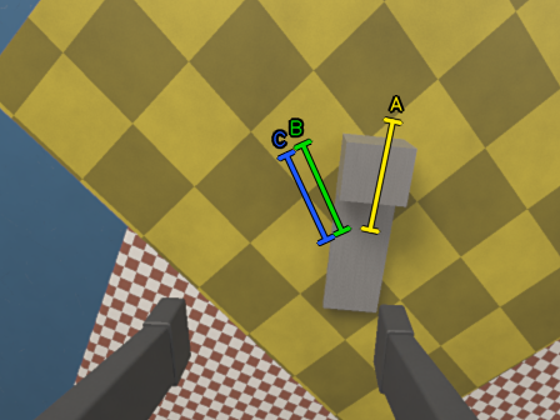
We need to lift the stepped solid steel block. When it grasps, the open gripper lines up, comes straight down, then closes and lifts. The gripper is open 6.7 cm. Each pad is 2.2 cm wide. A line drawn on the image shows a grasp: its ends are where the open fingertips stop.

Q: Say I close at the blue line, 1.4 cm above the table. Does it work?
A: No
